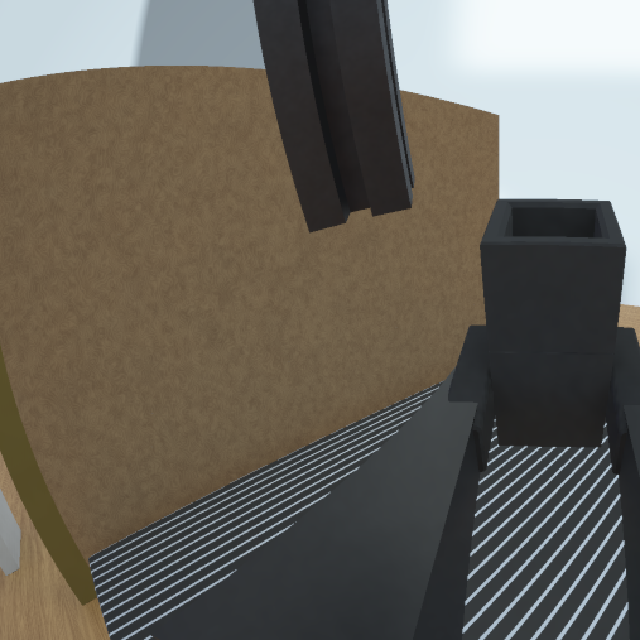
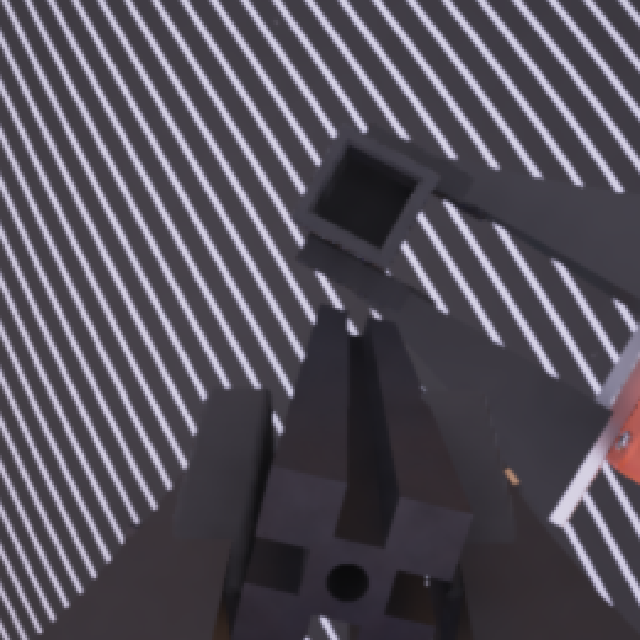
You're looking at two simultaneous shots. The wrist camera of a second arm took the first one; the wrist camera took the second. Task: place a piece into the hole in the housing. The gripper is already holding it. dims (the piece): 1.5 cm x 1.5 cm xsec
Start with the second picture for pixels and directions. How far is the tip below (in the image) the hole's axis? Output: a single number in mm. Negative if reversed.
31
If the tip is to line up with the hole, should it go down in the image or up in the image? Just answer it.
Up
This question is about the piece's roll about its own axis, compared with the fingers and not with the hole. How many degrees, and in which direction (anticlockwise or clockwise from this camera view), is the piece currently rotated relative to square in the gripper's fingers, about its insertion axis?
13.7°, clockwise
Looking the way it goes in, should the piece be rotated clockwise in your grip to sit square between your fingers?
No
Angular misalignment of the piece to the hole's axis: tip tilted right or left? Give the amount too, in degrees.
Left, 1.2 deg
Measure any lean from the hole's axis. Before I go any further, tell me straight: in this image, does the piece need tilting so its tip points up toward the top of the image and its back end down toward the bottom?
No
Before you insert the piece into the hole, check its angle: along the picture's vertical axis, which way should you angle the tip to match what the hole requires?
Down
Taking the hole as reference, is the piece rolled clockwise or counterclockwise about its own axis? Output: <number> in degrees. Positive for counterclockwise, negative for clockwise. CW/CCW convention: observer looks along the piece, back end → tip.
14.3
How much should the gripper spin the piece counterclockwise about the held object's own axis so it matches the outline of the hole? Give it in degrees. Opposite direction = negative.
-14.3
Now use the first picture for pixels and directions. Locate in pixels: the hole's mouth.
(553, 217)
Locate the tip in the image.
(365, 202)
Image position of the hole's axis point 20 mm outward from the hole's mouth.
(555, 104)
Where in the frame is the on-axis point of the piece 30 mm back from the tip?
(327, 10)
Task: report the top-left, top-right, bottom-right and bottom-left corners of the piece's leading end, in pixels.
(329, 198), (414, 178), (411, 208), (309, 232)
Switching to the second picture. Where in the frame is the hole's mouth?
(365, 196)
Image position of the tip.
(348, 350)
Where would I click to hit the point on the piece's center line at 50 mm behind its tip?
(348, 408)
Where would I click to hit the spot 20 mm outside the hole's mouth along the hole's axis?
(365, 186)
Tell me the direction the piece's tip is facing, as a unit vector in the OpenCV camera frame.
[0.00, -0.32, 0.95]
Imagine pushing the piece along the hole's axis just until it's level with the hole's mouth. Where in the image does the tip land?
(349, 346)
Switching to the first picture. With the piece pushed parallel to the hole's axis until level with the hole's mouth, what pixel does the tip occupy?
(374, 248)
